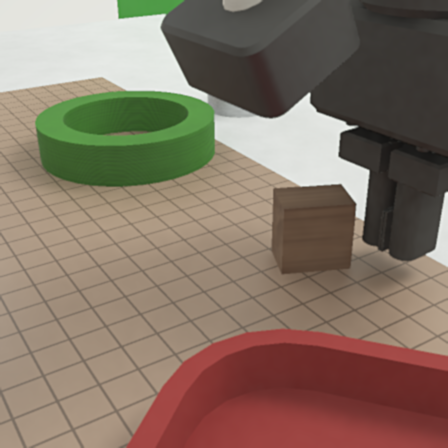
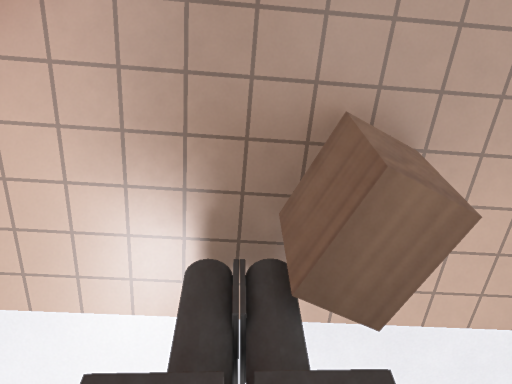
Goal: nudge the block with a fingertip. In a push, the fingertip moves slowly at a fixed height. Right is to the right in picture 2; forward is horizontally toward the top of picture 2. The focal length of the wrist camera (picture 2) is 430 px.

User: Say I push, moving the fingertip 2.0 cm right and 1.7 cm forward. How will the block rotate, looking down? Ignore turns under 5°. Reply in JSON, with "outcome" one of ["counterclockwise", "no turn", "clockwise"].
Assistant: {"outcome": "no turn"}

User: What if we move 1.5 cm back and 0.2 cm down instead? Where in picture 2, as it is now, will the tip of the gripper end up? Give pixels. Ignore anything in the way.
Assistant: (240, 335)

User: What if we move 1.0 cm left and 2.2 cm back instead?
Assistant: (203, 361)

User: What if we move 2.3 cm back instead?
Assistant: (240, 362)

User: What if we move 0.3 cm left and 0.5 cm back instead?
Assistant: (228, 313)
